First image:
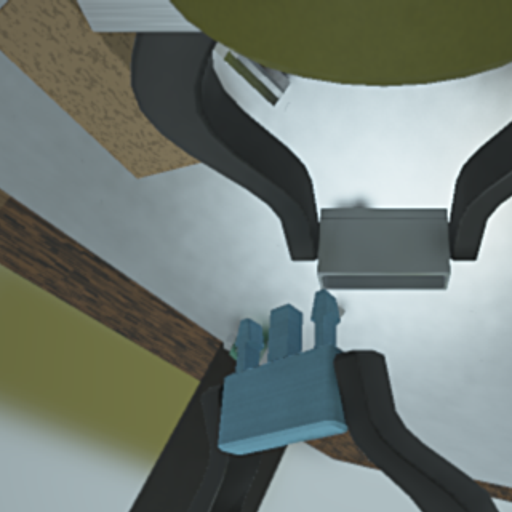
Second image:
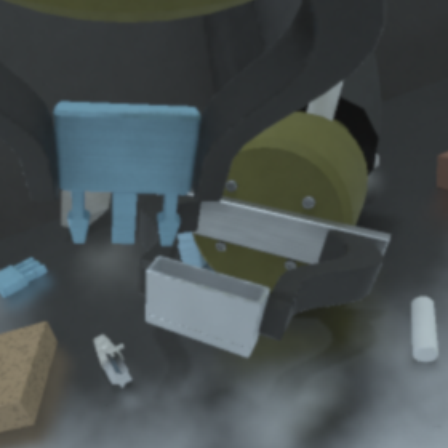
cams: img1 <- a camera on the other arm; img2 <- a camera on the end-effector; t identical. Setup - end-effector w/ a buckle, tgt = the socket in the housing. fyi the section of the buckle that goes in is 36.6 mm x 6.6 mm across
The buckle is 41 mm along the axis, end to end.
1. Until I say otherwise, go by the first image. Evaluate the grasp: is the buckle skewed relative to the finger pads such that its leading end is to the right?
No
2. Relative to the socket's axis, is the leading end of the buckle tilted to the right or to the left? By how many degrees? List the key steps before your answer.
Leading end at (286, 310)
30 mm back along its center line: (282, 401)
If it were straight, that would be at (279, 403)
The difference has a component of 3.8 px to the right
At about 3.59 px/mm, that's 3.8 / 3.59 = 1.1 mm
Its tail end leans asin(1.1 / 30) = 2° that way, so its leading end points to the left
Final answer: Left, 2°
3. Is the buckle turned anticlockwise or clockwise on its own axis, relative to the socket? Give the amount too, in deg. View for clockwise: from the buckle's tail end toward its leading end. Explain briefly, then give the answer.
Across its leading end, its midline runs from (247, 325) to (331, 293)
Matched to the socket, that would run from (233, 312) to (340, 308)
So it's rolled about 29° anticlockwise
Final answer: Anticlockwise, 29°
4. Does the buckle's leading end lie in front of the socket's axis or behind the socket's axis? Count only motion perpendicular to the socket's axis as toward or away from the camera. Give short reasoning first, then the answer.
The first image: leading end at (286, 310), socket at (384, 282)
The second image: leading end at (123, 239), socket at (206, 278)
Let g be the gap along the axis, d the offset away from the first image's camera, and s the offset to the right in the first image
s ≈ -29.3 mm
In the first image it looks 8.4 mm out along the axis: 0.85 g + 0.53 d + 0.06 s = 8.4
In the second image it looks 10.4 mm out along the axis: 0.8 g - 0.55 d - 0.25 s = 10.4
Solving: g = 8.1 mm, d = 6.2 mm
Final answer: Behind
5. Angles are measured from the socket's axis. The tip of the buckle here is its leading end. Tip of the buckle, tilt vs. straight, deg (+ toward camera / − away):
-3°
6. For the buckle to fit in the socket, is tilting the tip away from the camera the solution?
No
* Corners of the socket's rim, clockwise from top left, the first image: (320, 275), (447, 275), (443, 289), (324, 289)
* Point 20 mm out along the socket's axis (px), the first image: (384, 341)
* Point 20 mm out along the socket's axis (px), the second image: (212, 225)
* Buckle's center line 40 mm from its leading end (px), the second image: (127, 114)
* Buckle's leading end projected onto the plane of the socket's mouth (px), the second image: (123, 259)
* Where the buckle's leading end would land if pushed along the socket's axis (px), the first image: (288, 287)
